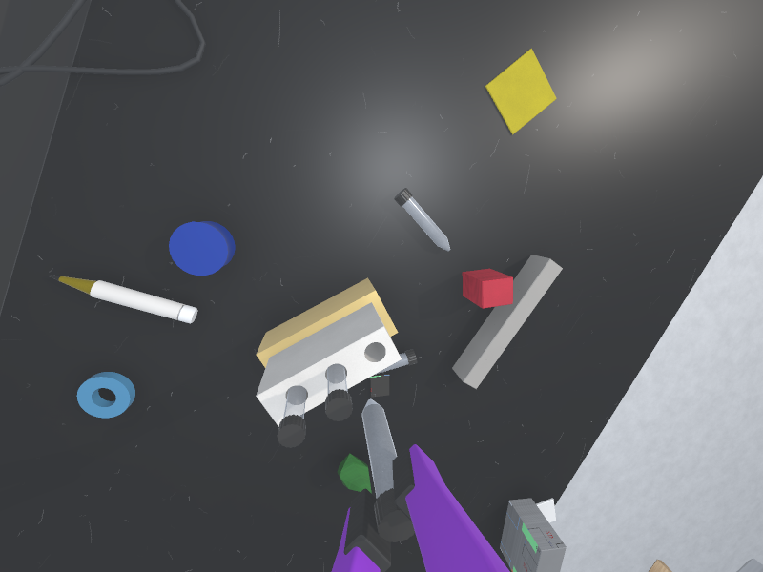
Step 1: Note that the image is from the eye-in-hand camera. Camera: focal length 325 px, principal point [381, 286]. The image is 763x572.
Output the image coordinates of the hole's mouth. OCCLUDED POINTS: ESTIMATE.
[375, 352]
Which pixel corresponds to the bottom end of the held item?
[370, 401]
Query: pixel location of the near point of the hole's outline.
[372, 342]
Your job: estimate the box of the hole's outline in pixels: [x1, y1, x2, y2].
[364, 342, 385, 362]
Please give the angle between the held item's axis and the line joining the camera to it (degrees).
36
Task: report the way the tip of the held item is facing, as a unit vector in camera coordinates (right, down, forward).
[-0.17, -0.27, 0.95]
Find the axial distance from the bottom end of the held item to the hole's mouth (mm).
37
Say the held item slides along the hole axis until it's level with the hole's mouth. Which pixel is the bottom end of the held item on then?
[362, 367]
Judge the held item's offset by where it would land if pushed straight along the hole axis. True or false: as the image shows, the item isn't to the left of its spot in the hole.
False
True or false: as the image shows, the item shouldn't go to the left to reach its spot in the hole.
True
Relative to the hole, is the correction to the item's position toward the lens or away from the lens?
Toward the lens
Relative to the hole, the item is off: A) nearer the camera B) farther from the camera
B
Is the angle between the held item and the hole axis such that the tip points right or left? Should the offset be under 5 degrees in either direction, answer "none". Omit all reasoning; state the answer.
none
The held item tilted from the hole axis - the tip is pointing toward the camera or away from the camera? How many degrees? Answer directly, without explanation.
2 degrees toward
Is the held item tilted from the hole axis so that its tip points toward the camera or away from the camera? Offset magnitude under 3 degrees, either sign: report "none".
none
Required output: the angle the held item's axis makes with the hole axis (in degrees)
2
